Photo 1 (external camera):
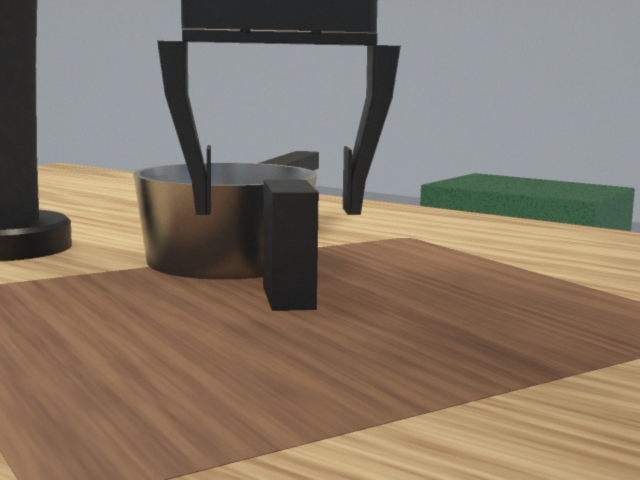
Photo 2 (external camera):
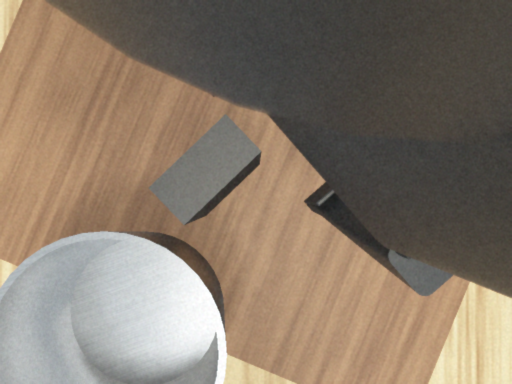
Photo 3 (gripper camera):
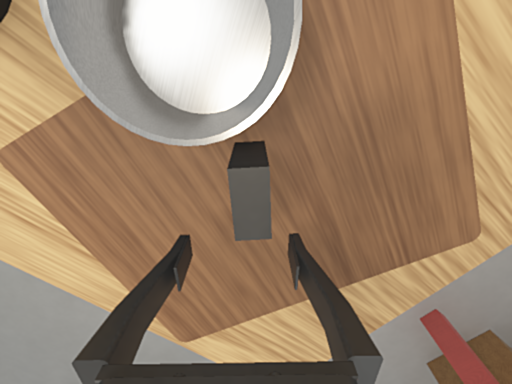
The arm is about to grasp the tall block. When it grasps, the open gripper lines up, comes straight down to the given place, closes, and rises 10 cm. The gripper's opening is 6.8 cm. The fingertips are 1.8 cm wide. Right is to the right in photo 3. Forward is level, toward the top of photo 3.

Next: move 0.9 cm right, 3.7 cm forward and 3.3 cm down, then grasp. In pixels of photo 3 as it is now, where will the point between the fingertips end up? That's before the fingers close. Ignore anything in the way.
(252, 177)

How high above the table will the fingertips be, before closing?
2.2 cm

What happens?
It's held firmly, and lifts cleanly.
